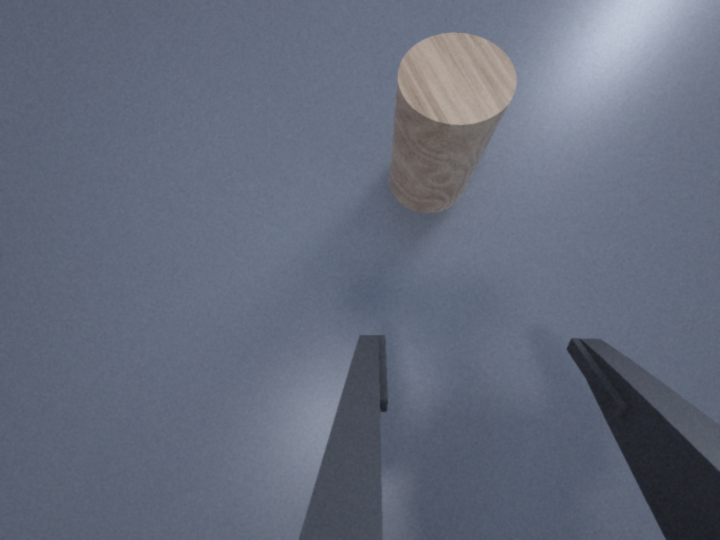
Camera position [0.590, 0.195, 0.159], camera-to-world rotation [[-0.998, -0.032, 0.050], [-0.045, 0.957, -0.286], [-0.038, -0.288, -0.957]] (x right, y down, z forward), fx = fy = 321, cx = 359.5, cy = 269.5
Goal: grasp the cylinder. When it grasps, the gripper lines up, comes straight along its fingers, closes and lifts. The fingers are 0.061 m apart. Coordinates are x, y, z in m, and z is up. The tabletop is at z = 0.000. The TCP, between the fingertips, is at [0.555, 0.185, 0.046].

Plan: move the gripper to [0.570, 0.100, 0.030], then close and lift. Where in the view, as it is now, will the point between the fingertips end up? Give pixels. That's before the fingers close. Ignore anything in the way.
[421, 156]

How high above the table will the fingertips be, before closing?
0.030 m

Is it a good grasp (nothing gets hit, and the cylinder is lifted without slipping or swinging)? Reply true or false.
true
